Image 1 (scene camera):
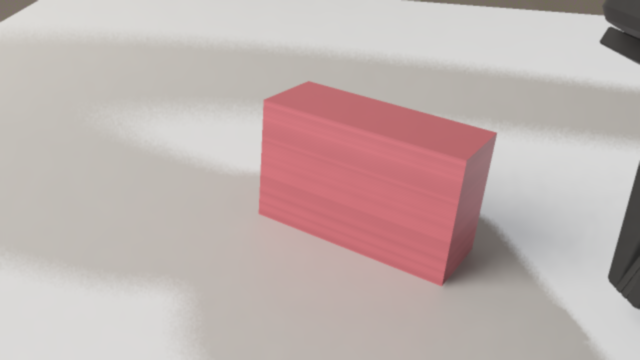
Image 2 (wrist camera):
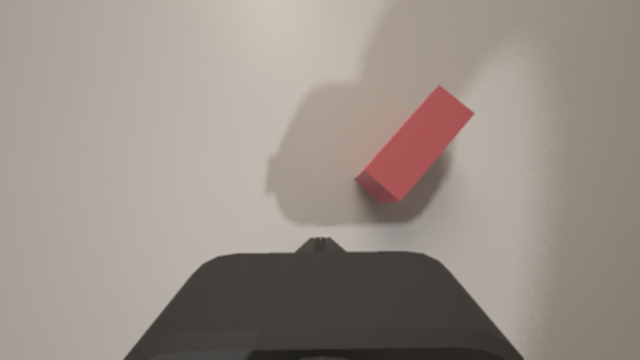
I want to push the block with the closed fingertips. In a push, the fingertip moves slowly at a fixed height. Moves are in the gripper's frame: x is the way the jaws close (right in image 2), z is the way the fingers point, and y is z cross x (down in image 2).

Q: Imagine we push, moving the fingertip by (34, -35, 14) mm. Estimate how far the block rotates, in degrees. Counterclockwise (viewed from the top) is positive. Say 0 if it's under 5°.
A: 0

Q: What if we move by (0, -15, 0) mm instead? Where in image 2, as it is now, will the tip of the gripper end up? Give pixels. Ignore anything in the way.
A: (320, 219)

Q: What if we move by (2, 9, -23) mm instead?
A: (323, 274)

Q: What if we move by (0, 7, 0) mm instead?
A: (320, 250)
